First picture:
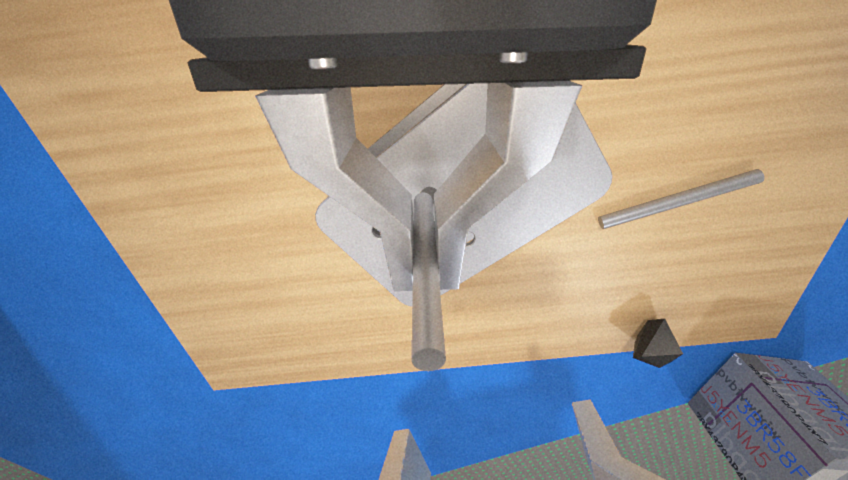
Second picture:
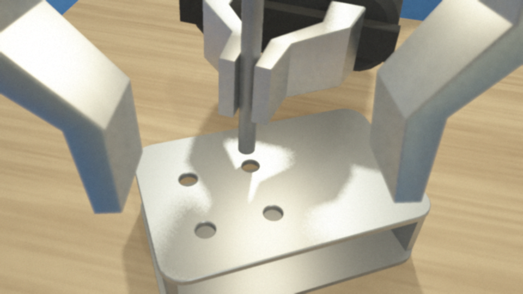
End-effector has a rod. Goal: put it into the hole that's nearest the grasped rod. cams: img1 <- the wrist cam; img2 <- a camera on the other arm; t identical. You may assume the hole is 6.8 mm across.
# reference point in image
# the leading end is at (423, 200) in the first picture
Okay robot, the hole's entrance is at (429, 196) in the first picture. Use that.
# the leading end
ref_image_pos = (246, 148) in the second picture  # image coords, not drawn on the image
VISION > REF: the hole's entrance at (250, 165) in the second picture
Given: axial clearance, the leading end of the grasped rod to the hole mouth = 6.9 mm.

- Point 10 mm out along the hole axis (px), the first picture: (430, 208)
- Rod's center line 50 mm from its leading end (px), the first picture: (426, 292)
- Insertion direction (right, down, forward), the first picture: [-0.03, -0.54, 0.84]
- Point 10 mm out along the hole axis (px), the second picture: (251, 146)
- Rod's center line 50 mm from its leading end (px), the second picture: (251, 31)
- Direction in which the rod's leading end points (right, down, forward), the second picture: [-0.05, 0.74, 0.67]
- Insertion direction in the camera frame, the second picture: [-0.05, 0.74, 0.67]
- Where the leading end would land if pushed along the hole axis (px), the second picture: (245, 161)
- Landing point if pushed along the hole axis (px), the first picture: (422, 192)
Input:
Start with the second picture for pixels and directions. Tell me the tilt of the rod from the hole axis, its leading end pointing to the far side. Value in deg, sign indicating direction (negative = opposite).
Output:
0
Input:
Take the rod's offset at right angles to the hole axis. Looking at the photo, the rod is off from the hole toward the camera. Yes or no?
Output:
No
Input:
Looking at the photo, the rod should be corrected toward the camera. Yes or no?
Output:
Yes
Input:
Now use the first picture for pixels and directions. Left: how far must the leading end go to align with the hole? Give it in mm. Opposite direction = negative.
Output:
-2
